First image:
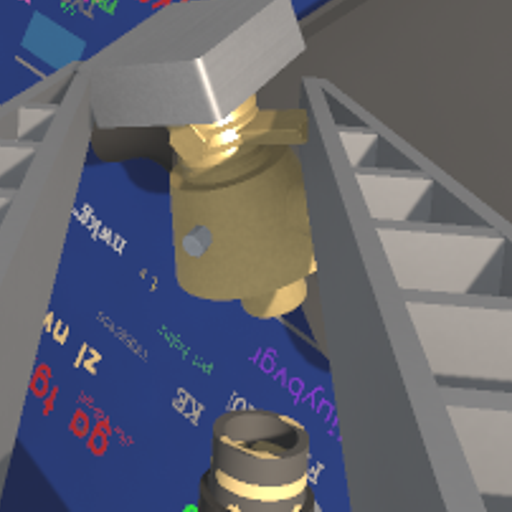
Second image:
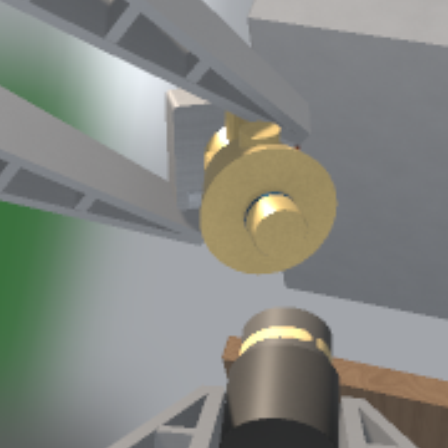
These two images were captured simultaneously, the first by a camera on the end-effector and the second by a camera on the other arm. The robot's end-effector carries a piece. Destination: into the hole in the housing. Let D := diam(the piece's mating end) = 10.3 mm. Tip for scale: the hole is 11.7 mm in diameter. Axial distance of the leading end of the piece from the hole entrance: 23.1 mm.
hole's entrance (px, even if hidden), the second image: (287, 338)
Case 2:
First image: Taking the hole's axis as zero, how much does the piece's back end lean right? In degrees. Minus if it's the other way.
-21
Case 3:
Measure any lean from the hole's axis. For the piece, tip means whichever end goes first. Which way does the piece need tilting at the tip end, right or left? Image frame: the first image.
Left
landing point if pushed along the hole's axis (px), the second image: (272, 327)
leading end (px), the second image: (280, 233)
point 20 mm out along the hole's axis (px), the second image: (293, 255)
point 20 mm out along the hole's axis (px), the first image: (270, 309)
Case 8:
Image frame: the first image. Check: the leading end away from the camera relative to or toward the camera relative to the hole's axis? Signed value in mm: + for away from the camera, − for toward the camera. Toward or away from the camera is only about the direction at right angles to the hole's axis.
-3
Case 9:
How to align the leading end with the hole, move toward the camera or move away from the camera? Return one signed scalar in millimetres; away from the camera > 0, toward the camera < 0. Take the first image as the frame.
3
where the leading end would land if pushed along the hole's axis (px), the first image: (264, 444)
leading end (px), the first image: (275, 299)
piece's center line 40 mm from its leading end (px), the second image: (231, 145)
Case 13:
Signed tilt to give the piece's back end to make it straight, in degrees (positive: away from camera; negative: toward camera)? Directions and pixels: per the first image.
+9°
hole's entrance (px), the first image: (261, 433)
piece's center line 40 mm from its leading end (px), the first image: (193, 60)
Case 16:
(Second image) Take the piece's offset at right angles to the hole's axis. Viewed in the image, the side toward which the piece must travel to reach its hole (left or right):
Right
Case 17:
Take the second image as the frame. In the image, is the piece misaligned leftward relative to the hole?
Yes
